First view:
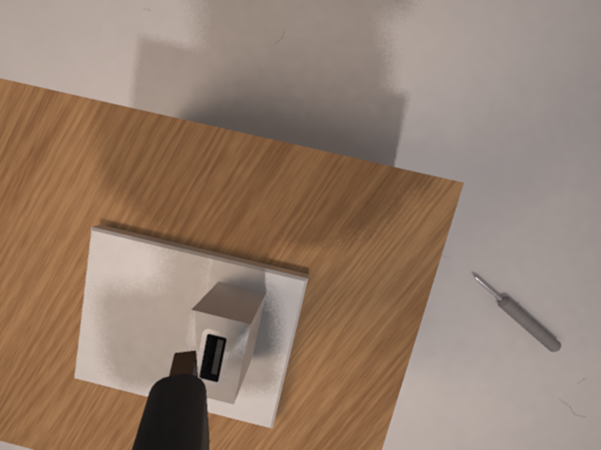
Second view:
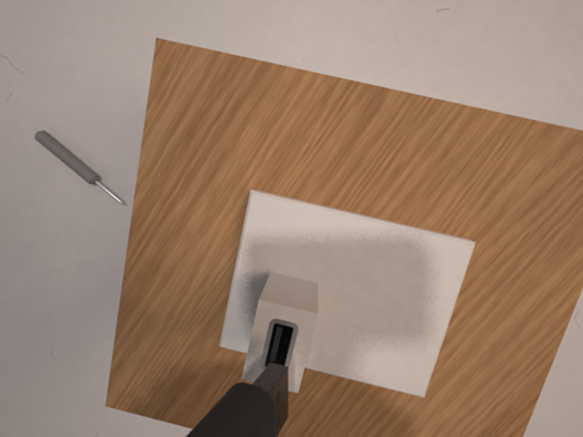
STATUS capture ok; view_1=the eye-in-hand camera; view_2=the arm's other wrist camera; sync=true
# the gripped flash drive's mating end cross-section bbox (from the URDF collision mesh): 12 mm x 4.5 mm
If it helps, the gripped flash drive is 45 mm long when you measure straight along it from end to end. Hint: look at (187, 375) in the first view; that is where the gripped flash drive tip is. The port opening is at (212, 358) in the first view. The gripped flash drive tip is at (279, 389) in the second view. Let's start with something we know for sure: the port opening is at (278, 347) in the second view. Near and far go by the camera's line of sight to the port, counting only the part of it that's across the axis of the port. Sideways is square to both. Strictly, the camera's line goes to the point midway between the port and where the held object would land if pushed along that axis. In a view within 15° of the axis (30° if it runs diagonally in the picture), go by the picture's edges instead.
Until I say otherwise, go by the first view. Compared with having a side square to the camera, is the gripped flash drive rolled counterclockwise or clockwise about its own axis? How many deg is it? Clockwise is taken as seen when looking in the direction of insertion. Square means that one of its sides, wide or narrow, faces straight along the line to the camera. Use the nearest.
counterclockwise, 11°
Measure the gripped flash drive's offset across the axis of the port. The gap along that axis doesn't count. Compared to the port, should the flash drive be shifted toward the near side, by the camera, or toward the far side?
Toward the far side, 1.7 mm.
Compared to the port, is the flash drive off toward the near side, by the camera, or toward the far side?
Toward the near side, 1.7 mm.
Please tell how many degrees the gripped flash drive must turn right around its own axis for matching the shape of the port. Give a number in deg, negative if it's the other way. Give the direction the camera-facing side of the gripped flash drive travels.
13
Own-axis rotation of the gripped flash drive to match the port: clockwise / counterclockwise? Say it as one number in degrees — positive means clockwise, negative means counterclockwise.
13
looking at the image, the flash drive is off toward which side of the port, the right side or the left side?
the left side
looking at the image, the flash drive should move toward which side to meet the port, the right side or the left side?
the right side
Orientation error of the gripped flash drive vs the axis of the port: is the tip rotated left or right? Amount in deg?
left, 16°
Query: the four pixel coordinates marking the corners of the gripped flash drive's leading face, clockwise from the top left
(174, 352), (196, 349), (199, 398), (178, 401)
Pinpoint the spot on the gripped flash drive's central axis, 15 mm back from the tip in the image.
(178, 431)
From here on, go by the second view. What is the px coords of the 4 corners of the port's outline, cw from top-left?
(274, 322), (294, 327), (283, 371), (264, 366)
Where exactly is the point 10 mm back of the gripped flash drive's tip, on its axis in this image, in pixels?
(257, 421)
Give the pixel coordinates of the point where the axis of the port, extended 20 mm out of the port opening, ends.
(266, 404)
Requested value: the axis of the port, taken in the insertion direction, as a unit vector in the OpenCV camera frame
[0.07, -0.16, 0.98]
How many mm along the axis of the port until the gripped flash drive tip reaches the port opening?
11.8 mm
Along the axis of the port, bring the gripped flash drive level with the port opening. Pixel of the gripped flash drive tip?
(284, 358)
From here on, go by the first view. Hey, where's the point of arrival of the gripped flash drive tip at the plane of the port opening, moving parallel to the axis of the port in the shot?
(206, 347)
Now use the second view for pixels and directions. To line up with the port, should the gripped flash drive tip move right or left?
left
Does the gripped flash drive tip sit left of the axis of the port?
no
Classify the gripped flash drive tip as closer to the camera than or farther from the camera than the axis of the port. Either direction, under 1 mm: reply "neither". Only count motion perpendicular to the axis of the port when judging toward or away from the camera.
farther
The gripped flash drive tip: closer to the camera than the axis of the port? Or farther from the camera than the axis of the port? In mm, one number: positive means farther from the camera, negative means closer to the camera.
2.6
